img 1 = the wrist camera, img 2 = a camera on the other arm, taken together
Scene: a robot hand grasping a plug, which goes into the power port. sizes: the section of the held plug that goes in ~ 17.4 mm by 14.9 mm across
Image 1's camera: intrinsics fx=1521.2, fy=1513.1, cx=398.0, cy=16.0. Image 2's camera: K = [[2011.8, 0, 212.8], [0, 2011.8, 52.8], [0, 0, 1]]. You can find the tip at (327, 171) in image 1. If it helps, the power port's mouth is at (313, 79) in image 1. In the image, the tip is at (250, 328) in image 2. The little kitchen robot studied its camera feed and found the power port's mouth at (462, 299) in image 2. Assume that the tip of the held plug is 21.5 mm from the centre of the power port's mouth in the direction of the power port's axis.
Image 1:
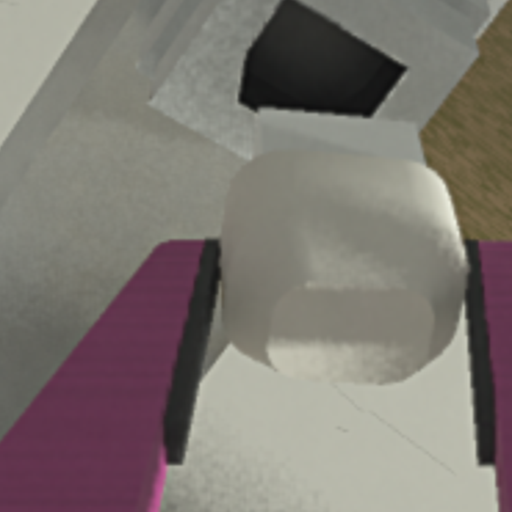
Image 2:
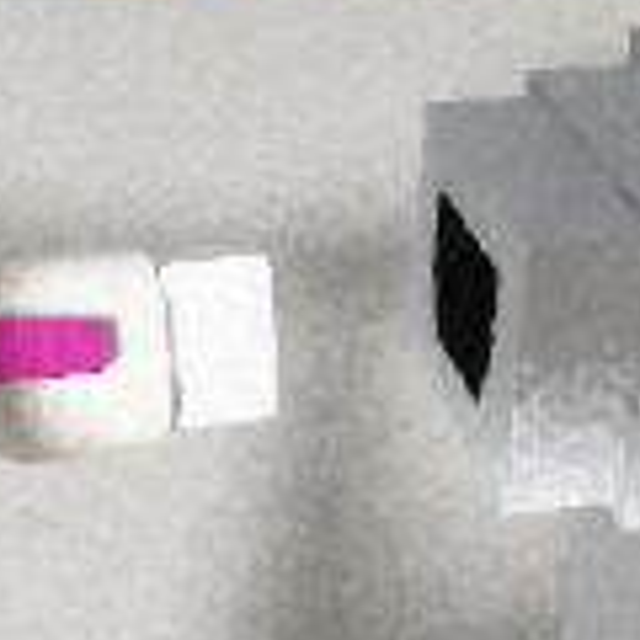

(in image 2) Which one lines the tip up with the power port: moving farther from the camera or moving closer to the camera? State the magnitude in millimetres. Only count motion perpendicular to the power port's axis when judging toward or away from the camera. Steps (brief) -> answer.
Image 2: tip at (250, 328), power port at (462, 299)
Image 1: tip at (327, 171), power port at (313, 79)
Let g be the gap along the axis, d the offset away from image 2's camera, and s the offset downward in image 2
s ≈ 1.1 mm
In image 2 it looks 20.1 mm out along the axis: 0.95 g + 0.3 d = 20.1
In image 1 it looks 1.4 mm across the axis (right is positive): -1.0 d - 0.05 s = 1.4
Solving: g = 21.6 mm, d = -1.5 mm
Final answer: 1.5 mm farther

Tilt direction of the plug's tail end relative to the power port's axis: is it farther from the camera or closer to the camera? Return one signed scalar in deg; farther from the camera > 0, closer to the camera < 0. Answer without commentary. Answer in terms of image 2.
-4

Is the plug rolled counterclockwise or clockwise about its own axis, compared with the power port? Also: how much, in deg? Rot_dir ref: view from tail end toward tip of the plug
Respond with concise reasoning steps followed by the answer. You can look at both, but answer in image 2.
Across its tip, its midline runs from (243, 249) to (257, 407)
Matched to the power port, that would run from (253, 258) to (247, 396)
So it's rolled about 25° counterclockwise
Final answer: 25° counterclockwise
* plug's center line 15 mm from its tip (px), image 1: (338, 246)
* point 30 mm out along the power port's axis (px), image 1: (315, 200)
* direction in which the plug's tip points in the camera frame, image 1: [-0.12, -0.43, 0.90]
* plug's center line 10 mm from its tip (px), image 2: (147, 340)
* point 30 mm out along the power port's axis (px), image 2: (159, 323)
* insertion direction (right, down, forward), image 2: [0.98, -0.05, 0.19]
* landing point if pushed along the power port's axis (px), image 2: (468, 310)
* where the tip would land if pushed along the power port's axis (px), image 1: (325, 88)

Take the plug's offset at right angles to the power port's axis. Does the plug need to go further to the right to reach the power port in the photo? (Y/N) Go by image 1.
N

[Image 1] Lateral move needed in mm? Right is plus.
-1.4 mm
